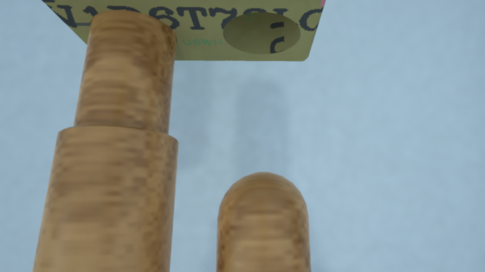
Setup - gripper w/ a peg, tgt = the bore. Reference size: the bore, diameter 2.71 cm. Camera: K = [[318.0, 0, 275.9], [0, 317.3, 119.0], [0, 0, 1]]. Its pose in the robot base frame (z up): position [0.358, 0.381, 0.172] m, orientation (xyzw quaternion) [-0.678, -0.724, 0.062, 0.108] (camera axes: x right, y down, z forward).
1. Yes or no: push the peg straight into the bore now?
Yes. It's lined up and straight, so push it straight in.
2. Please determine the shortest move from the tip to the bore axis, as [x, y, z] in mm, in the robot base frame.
[0.0, 0.0, 0.1]
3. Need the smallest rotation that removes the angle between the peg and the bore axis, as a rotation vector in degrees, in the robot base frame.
[0, 0, 0]
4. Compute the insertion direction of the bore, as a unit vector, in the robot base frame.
[-1.00, -0.07, -0.05]
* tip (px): (262, 172)
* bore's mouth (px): (262, 35)
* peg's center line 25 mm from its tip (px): (263, 261)
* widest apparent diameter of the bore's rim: 78 px
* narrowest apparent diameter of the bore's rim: 42 px
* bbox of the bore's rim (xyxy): [222, 12, 300, 54]
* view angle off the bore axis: 58.5°
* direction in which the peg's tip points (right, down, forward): [-0.02, -0.96, 0.29]
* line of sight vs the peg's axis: 82.8°
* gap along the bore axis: 47.9 mm
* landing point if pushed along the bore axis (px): (262, 35)
